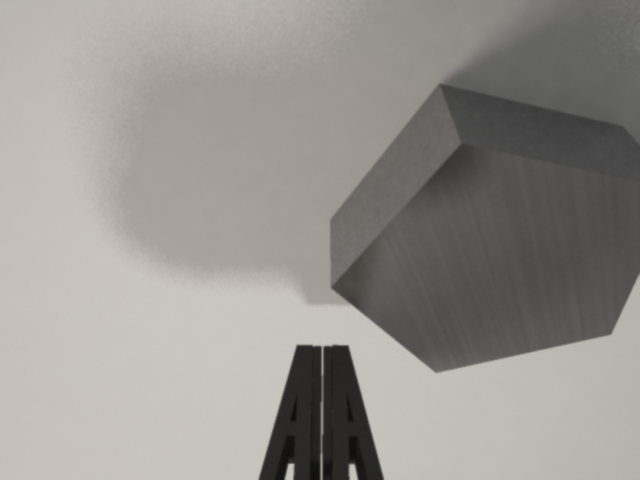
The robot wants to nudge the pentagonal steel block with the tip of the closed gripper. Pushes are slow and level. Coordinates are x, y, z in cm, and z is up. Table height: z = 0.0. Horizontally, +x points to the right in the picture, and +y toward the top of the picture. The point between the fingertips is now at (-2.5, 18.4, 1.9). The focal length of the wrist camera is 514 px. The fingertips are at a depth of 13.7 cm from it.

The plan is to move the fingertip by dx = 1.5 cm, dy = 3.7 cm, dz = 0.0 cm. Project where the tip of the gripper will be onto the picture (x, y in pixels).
(392, 258)

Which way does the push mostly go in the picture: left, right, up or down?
up

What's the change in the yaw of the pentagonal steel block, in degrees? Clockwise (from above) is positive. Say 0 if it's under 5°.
26
